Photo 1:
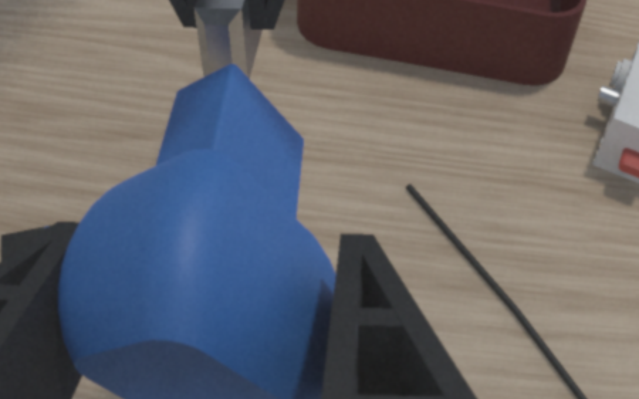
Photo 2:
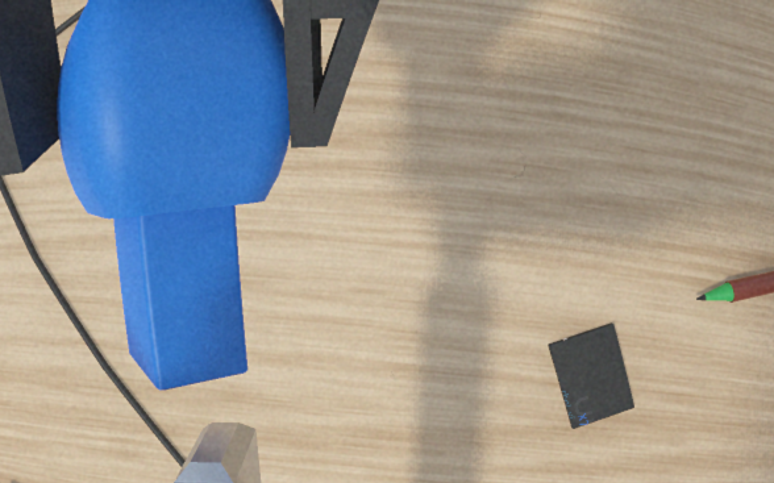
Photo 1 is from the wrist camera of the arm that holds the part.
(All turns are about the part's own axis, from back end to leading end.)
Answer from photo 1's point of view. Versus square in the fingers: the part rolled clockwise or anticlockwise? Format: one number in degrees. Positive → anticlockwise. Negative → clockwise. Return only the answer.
30

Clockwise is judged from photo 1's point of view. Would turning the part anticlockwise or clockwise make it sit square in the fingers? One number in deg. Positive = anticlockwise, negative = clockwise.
-30
